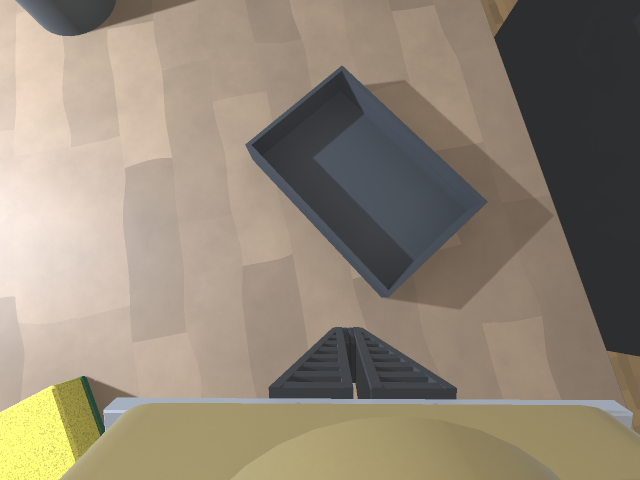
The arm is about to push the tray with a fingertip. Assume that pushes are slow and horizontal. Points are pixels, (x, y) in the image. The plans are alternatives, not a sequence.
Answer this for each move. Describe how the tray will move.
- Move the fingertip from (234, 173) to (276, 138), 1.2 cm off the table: It slides, and turns clockwise by about 15° (seen from above).
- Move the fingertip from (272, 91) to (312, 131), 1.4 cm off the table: It slides along with almost no turn.
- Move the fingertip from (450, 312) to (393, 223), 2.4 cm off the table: It slides along with almost no turn.
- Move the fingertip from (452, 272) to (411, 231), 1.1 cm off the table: It slides along with almost no turn.
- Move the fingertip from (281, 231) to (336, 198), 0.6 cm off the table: It slides along with almost no turn.
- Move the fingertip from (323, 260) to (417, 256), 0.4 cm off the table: It slides, and turns counterclockwise by about 25° (seen from above).
